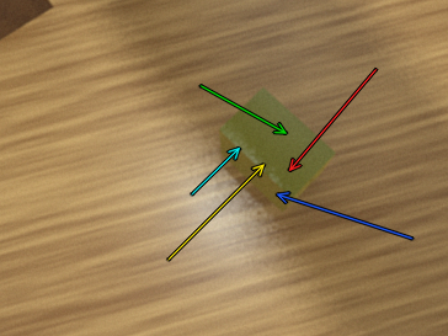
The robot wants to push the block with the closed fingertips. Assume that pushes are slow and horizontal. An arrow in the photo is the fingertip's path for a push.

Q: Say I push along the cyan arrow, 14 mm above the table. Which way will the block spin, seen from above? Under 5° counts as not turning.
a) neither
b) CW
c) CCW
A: b
